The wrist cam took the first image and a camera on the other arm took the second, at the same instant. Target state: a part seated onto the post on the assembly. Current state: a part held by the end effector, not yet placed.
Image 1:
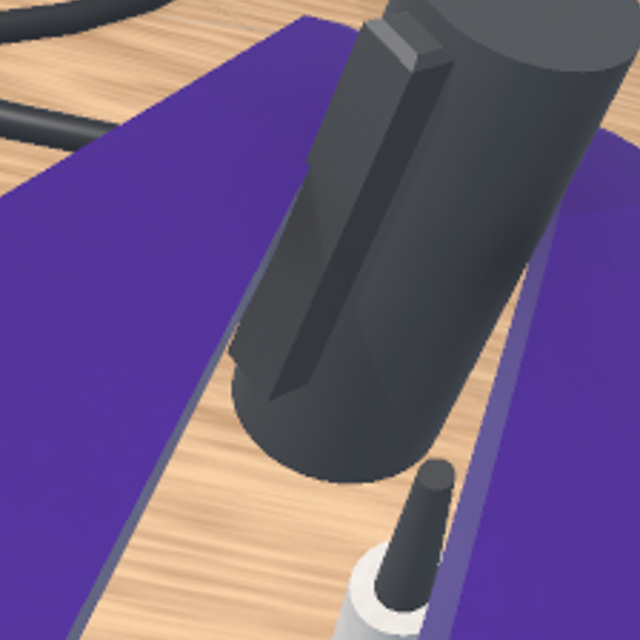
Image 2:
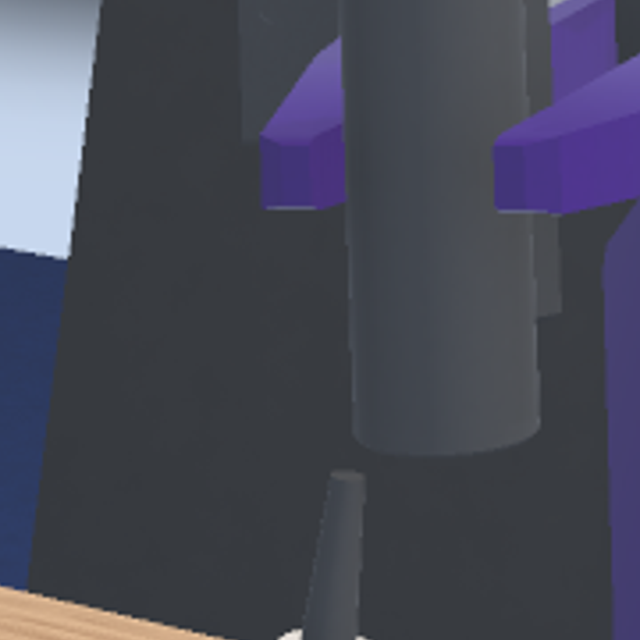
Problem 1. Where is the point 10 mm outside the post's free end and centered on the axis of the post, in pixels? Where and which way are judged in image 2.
(366, 320)
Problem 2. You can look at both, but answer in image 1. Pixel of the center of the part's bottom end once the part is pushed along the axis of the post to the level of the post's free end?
(328, 444)
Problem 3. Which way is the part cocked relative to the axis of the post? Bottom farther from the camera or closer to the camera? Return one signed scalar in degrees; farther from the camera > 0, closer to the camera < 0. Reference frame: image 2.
0
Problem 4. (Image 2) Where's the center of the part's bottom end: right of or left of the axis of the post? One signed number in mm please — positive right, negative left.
6.0
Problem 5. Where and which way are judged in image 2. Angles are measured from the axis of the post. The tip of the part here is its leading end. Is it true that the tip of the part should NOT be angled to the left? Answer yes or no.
no
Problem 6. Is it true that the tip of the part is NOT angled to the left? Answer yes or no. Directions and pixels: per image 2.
yes
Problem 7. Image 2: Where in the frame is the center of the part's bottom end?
(447, 432)
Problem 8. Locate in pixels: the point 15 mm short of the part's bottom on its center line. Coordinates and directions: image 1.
(426, 211)
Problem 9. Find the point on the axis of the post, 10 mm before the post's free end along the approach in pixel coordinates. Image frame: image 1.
(469, 360)
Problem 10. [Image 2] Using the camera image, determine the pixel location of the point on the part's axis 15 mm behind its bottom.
(438, 195)
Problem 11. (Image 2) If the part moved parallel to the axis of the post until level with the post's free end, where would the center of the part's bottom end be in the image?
(439, 497)
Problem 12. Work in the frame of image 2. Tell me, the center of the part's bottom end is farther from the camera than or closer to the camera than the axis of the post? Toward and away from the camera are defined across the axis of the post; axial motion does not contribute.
Closer
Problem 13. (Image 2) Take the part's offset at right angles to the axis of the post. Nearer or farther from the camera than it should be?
nearer
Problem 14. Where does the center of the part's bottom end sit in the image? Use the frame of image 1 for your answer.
(339, 398)
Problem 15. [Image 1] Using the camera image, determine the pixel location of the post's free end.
(436, 473)
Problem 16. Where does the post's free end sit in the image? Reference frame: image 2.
(348, 475)
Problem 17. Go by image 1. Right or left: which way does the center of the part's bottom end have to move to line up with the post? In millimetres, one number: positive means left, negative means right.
-6.4
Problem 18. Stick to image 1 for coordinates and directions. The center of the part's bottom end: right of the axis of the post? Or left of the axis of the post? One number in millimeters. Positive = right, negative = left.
-6.4
